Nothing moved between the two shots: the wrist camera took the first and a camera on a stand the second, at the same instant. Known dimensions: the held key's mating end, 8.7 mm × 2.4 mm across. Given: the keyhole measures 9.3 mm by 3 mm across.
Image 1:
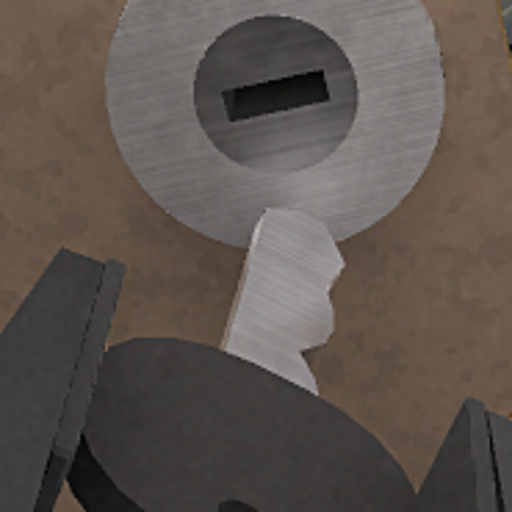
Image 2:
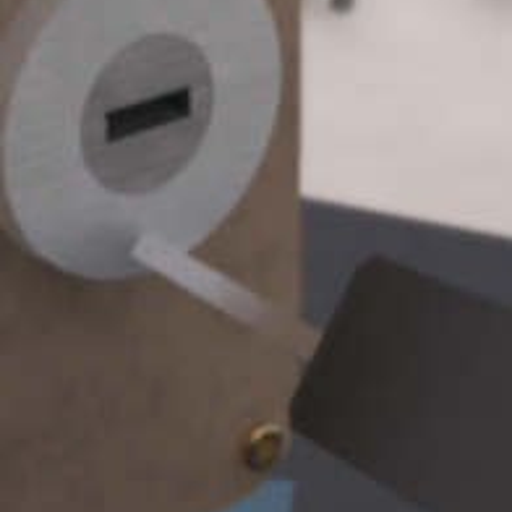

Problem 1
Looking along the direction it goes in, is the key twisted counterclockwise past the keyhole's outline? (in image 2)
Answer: No.
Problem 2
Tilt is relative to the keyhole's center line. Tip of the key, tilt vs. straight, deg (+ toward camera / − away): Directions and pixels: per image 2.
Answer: -3°
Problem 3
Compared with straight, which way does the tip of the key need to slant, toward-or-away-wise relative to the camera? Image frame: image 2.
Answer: Toward the camera
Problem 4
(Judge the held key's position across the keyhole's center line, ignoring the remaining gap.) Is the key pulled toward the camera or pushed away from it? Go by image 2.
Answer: pushed
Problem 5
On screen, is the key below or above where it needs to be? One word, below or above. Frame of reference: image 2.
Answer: below
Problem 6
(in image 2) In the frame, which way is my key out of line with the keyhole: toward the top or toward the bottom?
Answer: bottom
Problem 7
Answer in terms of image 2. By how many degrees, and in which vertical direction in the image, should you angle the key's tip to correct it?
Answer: 3° down
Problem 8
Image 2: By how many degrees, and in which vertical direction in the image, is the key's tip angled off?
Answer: 3° up
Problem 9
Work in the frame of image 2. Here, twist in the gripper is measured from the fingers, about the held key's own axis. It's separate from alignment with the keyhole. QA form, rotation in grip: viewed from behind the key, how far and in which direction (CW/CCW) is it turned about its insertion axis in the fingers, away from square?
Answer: 5° CW
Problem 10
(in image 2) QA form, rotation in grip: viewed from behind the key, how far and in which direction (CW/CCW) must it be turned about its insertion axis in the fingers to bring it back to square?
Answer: 5° CCW
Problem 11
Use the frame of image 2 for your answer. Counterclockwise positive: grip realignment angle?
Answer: +5°
